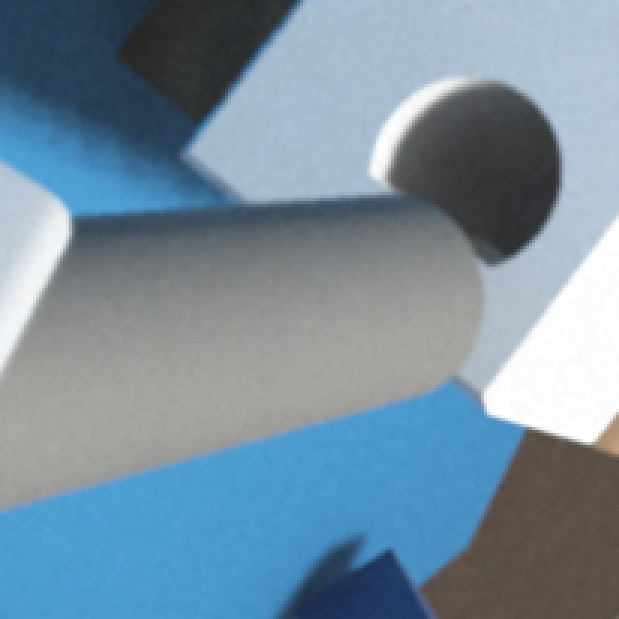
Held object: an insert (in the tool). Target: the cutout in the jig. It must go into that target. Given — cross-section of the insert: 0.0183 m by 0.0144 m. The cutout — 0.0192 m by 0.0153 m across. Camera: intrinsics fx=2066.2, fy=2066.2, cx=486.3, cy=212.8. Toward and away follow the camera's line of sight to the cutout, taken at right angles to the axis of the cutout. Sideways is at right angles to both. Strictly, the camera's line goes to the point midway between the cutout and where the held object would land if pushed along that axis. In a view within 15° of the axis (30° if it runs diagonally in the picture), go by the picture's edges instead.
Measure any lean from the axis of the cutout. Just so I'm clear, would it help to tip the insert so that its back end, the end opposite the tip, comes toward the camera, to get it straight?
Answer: Yes
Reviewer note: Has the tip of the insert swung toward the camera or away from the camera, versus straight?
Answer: The tip has swung 3° toward the camera.
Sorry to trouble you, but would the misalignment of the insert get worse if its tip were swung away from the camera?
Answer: No
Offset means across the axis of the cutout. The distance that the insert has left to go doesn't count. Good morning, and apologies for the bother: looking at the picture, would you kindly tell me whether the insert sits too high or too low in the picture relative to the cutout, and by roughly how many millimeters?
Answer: Too low, by 13.2 mm
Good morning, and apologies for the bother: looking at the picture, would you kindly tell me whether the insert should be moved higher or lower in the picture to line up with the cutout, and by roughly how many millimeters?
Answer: Higher, by 13.2 mm
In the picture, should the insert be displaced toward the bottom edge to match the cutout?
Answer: No
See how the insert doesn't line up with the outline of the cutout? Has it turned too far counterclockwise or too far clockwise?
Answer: clockwise
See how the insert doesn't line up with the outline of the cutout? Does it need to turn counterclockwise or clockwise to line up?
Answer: counterclockwise
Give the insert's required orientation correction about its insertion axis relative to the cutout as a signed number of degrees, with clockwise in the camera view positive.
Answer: -4°
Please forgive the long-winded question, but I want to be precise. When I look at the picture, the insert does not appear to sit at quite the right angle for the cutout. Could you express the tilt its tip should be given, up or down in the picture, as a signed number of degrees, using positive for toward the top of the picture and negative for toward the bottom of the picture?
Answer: -15°
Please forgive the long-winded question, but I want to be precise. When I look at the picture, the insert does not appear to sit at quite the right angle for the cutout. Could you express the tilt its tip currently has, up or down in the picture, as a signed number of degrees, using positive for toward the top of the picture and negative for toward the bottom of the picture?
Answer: +15°
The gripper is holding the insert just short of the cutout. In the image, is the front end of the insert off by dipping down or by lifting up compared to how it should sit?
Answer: up
